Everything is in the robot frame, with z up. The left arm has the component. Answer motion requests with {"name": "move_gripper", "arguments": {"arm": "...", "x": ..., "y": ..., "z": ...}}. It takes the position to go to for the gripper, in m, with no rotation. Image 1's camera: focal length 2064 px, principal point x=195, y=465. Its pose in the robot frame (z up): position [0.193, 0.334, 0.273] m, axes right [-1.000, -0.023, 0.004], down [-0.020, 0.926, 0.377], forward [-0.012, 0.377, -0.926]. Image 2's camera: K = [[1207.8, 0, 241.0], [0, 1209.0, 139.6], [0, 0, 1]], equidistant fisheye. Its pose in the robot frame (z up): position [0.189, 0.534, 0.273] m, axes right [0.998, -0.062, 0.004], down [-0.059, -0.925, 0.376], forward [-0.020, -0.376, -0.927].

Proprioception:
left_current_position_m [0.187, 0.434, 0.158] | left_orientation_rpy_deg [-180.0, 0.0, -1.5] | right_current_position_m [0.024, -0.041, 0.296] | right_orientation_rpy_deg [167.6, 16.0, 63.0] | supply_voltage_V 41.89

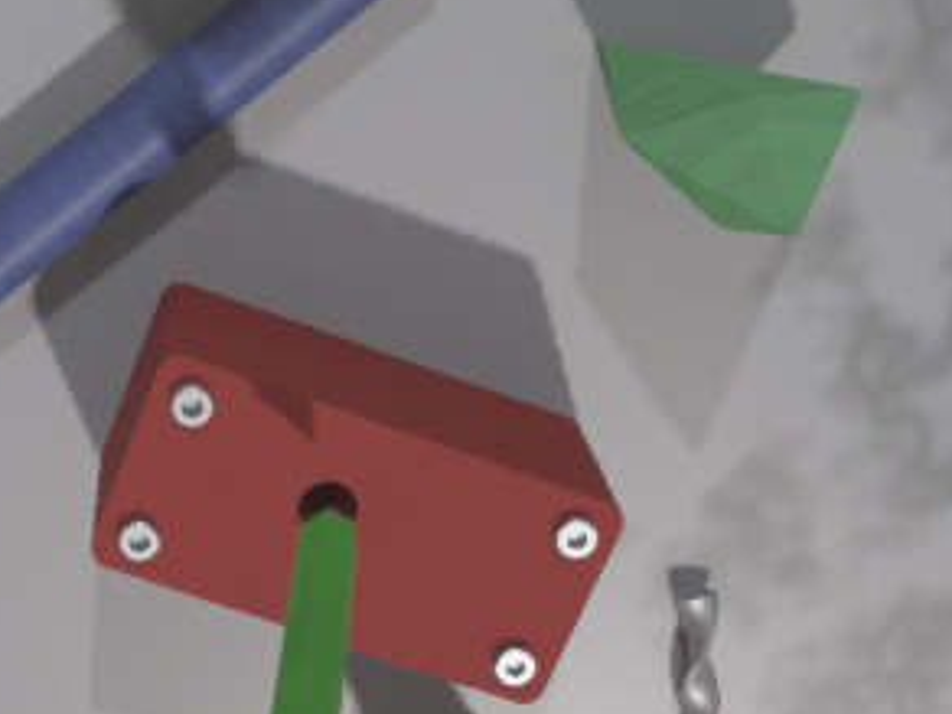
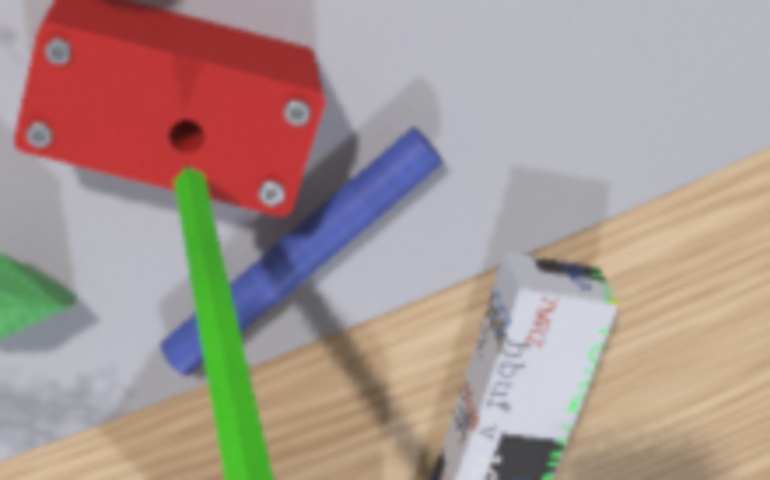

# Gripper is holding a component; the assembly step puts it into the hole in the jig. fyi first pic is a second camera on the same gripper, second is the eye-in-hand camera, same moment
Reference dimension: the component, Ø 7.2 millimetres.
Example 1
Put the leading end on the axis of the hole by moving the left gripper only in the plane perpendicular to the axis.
{"name": "move_gripper", "arguments": {"arm": "left", "x": 0.187, "y": 0.438, "z": 0.158}}
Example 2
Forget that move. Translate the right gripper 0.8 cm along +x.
{"name": "move_gripper", "arguments": {"arm": "right", "x": 0.032, "y": -0.041, "z": 0.296}}
